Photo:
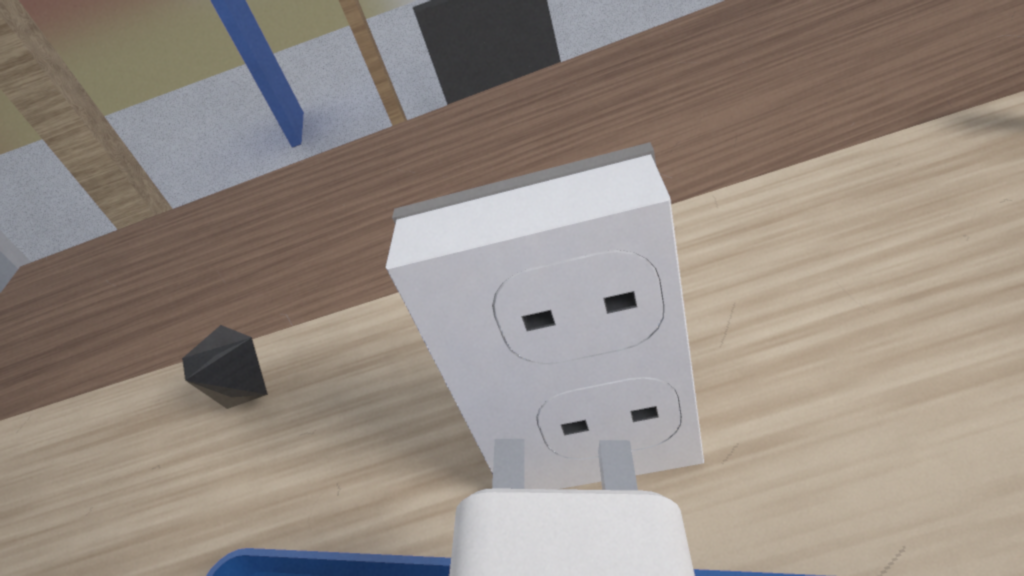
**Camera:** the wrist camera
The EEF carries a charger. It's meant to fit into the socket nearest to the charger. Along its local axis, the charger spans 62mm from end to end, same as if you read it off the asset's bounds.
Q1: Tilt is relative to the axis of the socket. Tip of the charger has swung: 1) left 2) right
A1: 2
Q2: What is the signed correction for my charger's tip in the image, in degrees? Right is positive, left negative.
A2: -2.4°
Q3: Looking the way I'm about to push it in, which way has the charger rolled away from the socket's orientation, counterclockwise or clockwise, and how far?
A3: Clockwise, 15.6°.
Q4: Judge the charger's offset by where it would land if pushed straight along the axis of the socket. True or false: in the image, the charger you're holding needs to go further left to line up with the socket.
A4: False
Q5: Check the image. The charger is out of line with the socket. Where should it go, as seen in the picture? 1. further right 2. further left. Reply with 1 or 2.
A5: 1
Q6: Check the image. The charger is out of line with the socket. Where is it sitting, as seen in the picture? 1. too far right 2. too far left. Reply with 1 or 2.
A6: 2
